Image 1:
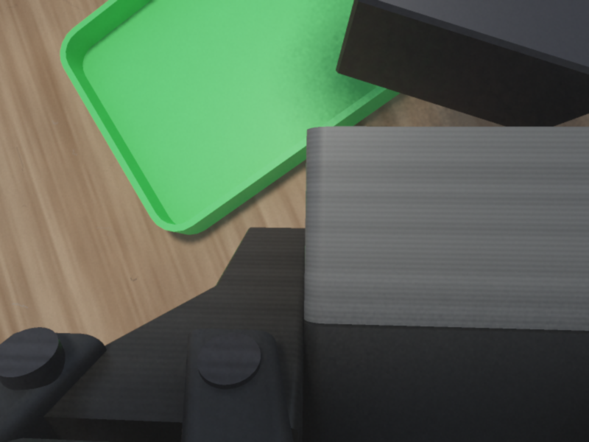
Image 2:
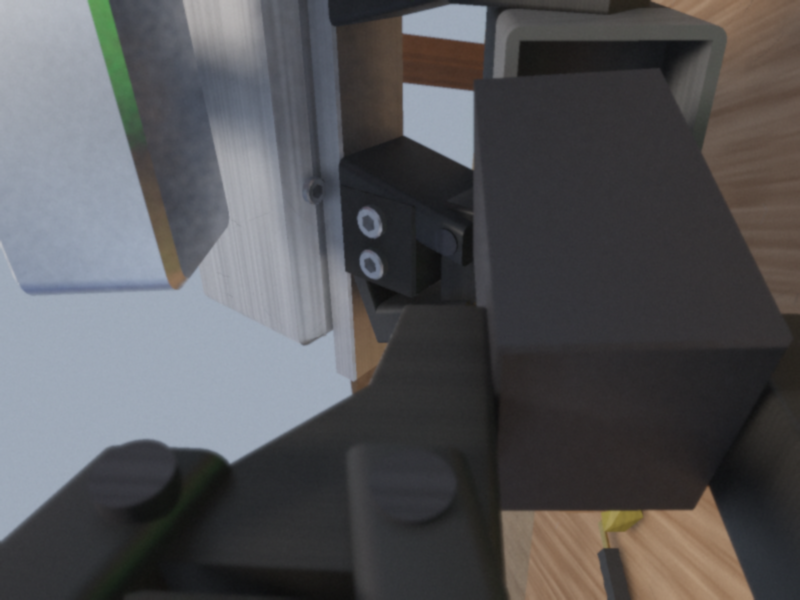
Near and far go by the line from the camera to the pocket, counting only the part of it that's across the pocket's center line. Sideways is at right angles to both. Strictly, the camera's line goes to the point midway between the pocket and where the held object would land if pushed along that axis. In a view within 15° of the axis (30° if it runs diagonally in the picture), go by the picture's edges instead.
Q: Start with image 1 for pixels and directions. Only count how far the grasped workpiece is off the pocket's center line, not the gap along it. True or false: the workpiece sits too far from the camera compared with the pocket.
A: False

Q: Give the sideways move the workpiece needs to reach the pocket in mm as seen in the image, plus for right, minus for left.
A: -1.3 mm

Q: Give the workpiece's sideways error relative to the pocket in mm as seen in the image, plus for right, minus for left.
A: +1.3 mm

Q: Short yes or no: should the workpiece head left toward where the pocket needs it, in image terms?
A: Yes

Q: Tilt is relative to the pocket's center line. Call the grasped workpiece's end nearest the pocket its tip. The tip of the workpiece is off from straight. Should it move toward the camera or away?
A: away

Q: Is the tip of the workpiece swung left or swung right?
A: It's swung left.

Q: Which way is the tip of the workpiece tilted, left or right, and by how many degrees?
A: Left, 16 degrees

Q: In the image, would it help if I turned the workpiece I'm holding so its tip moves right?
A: Yes
